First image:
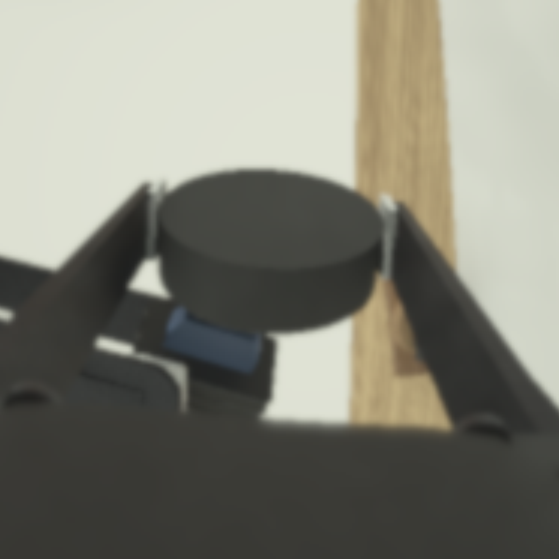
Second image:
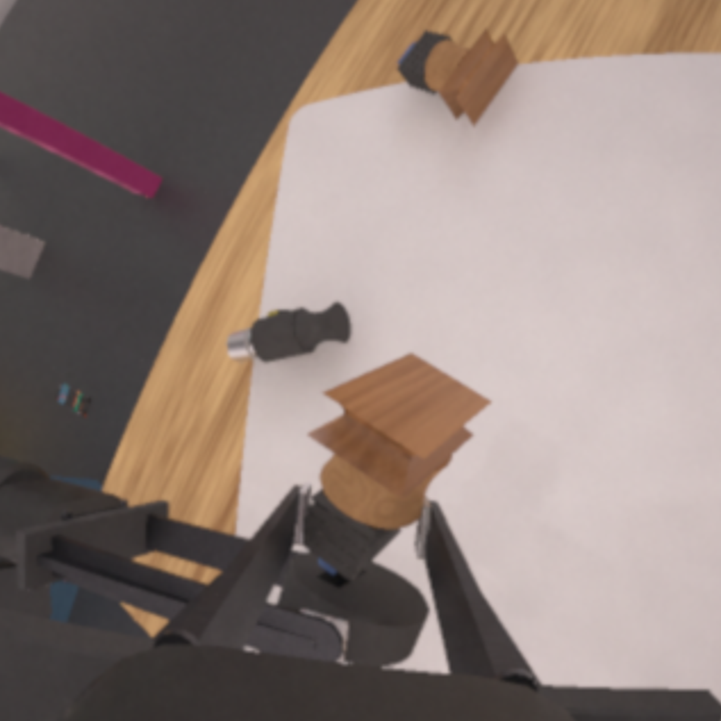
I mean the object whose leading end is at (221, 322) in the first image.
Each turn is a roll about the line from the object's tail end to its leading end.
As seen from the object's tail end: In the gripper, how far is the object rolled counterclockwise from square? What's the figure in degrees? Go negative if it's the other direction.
-26
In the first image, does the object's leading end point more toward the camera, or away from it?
toward
